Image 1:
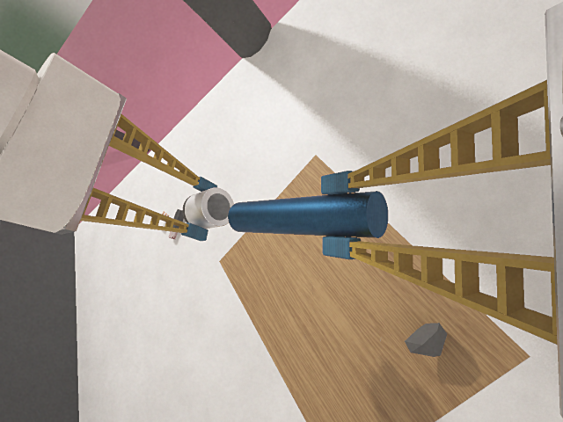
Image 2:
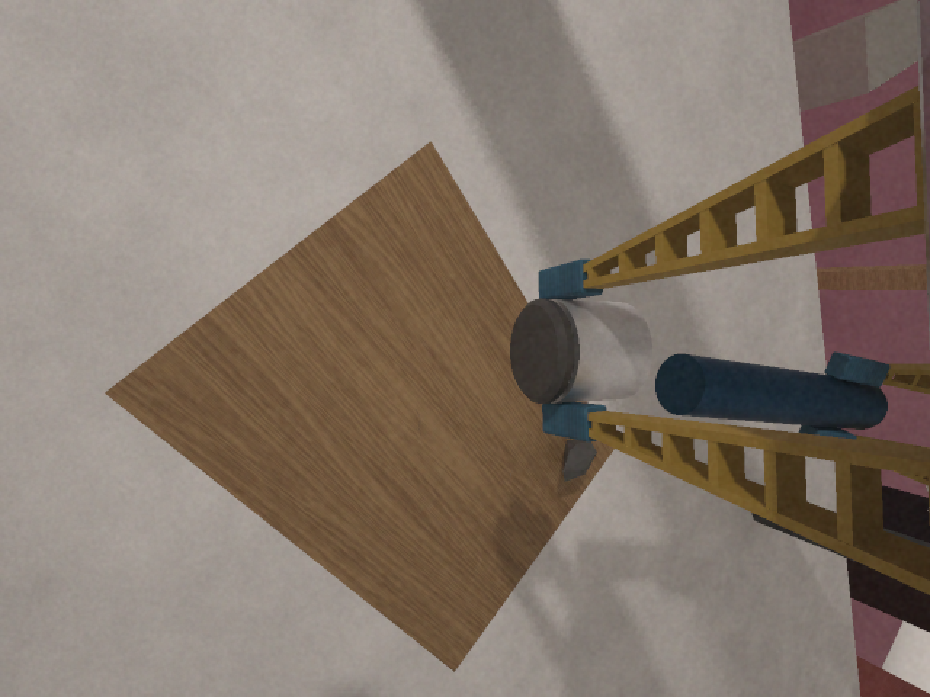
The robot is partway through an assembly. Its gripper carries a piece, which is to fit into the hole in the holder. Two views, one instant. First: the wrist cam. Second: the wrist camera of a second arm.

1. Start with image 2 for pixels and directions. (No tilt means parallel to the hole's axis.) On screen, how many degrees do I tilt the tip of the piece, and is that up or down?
7°, down
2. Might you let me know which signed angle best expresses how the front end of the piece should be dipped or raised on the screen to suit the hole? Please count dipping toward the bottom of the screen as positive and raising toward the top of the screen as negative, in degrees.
+7°
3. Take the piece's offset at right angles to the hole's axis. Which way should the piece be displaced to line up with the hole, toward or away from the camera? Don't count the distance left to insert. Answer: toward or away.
toward
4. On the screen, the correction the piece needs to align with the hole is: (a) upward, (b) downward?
(a) upward
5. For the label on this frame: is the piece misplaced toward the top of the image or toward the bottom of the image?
Bottom
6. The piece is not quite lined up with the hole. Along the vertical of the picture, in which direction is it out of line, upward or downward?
Downward
